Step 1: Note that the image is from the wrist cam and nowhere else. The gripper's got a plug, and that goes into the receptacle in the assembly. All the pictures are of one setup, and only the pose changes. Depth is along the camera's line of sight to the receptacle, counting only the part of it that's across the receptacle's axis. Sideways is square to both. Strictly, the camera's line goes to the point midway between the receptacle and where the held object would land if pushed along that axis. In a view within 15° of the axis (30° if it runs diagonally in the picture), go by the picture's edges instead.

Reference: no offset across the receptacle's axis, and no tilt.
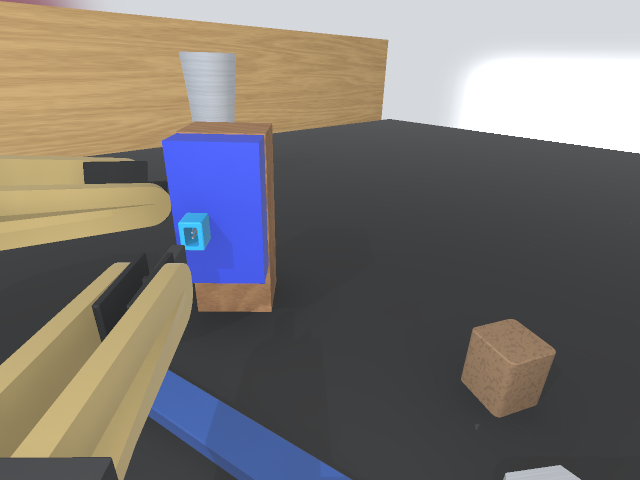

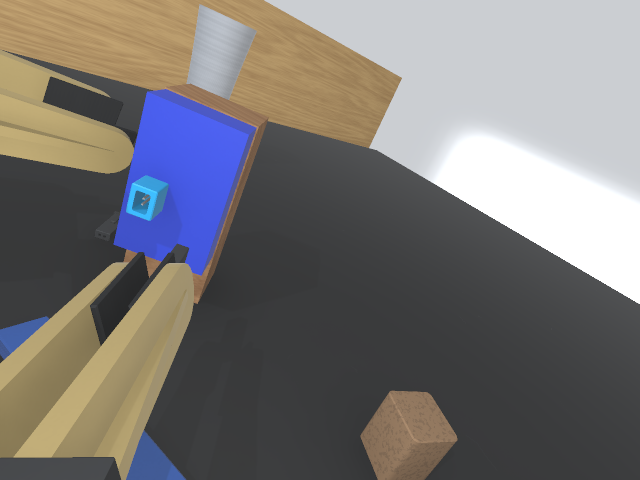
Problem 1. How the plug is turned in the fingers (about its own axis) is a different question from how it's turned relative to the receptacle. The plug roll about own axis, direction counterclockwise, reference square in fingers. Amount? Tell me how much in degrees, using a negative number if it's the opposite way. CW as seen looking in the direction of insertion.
-22

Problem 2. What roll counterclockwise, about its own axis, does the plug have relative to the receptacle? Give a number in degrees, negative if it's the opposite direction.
0

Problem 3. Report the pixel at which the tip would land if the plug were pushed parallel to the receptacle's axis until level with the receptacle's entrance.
(186, 246)

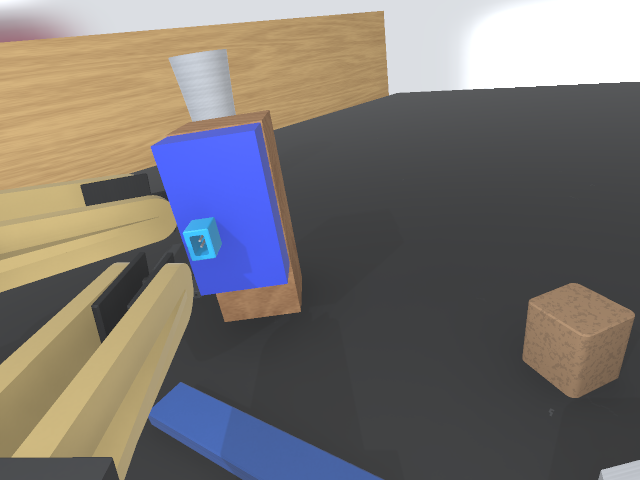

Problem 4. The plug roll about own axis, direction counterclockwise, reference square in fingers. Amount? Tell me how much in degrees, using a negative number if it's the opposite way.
10

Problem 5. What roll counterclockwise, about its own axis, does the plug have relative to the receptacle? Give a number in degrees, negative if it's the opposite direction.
1

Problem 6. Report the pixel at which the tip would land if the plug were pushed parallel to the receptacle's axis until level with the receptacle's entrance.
(181, 250)

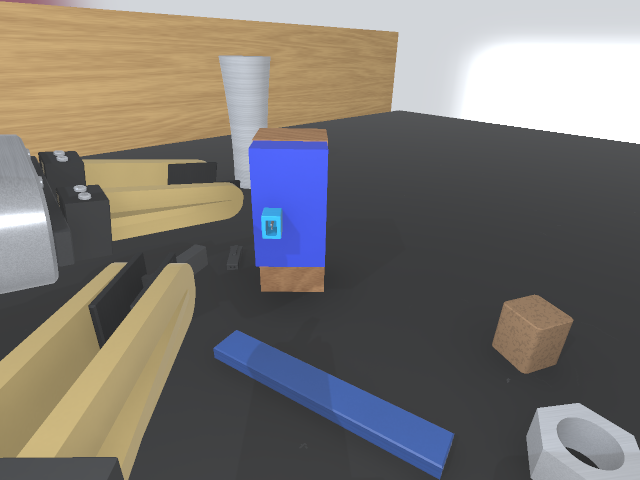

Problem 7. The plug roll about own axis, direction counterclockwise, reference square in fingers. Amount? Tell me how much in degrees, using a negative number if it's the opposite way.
0

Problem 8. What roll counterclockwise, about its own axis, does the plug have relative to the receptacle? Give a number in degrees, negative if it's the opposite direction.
0

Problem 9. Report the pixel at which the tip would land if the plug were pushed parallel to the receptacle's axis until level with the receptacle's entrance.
(227, 207)

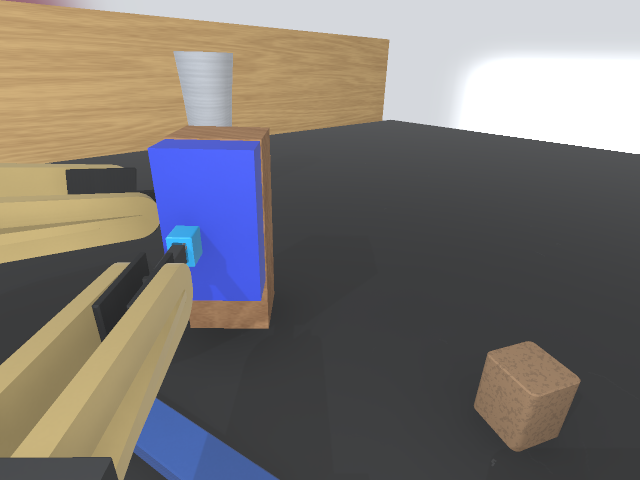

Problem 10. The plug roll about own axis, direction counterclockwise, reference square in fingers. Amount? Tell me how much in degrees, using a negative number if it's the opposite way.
0

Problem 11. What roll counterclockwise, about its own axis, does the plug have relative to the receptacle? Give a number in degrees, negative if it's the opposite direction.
0

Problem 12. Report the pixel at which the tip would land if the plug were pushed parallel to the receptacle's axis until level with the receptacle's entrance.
(180, 252)

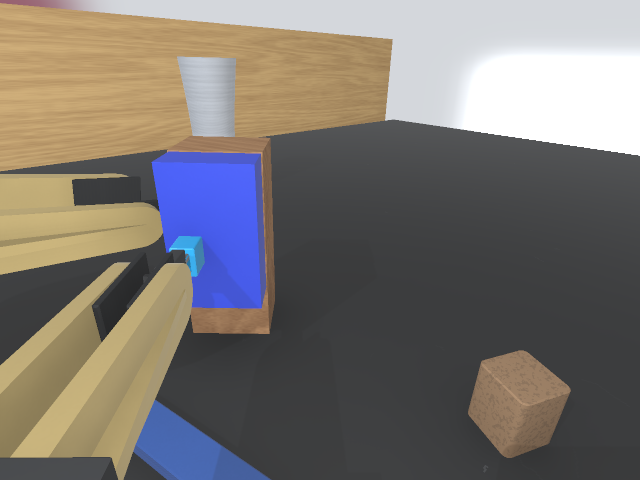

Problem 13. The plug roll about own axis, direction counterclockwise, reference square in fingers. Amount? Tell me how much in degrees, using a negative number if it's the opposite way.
-2

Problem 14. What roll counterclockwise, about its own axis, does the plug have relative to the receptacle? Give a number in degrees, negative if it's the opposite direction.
-2

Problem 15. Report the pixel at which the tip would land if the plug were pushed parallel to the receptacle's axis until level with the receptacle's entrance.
(182, 254)

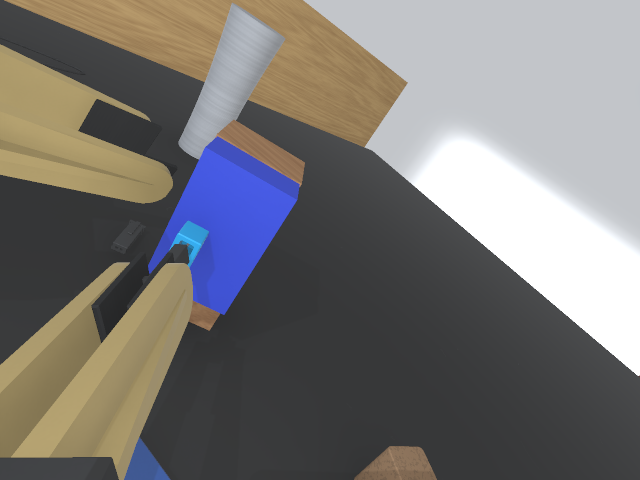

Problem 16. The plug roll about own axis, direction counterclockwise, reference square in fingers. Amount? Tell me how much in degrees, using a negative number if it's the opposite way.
0

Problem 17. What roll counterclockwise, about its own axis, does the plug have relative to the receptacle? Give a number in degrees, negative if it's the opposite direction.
30

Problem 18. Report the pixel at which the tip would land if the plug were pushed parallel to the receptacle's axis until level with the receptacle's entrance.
(183, 251)
